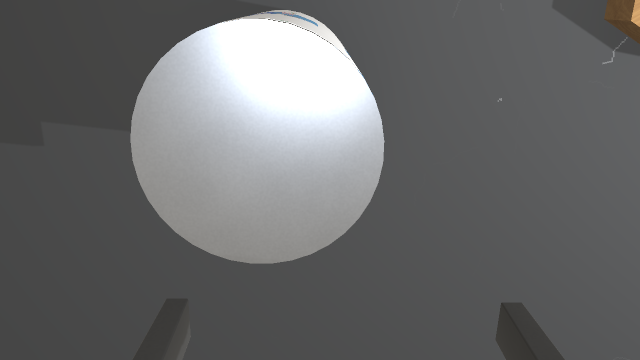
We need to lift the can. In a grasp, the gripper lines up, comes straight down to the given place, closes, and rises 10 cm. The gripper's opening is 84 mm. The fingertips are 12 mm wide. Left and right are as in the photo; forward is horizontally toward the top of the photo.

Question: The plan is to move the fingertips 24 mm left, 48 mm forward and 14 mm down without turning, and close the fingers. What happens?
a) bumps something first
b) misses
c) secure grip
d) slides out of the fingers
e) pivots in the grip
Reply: c

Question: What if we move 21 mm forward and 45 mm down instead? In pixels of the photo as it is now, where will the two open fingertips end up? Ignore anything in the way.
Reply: (214, 189) and (460, 192)

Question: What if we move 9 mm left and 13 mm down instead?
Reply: (168, 292) and (452, 295)
